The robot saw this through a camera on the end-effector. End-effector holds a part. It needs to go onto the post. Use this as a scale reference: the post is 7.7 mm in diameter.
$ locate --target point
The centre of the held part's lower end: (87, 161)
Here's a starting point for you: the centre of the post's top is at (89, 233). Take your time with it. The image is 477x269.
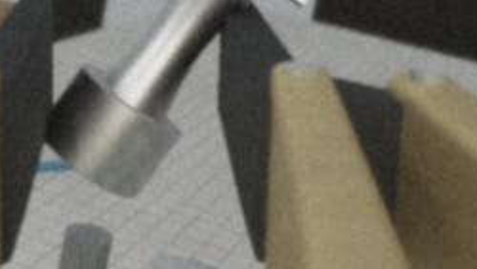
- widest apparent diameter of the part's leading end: 121 px
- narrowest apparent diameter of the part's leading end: 28 px
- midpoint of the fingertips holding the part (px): (136, 54)
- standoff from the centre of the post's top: 10.4 mm
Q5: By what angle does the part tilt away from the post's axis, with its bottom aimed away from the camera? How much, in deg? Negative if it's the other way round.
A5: -6
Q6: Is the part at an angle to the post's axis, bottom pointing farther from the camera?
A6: no
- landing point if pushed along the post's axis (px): (76, 221)
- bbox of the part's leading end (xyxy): [37, 125, 136, 199]
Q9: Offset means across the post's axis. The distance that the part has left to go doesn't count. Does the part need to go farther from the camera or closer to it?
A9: Closer to the camera, by 3.6 mm.
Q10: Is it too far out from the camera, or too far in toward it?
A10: Too far out from the camera, 3.6 mm.
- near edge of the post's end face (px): (87, 243)
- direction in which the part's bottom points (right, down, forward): [-0.59, 0.81, 0.04]
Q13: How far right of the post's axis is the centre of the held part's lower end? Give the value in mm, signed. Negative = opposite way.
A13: -2.4
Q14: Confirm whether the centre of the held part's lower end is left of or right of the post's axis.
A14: left
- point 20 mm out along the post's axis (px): (111, 114)
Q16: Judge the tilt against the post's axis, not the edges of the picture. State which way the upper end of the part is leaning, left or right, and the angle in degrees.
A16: Right, 25 degrees
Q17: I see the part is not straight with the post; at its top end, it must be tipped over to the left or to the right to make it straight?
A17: It must be tipped to the left.
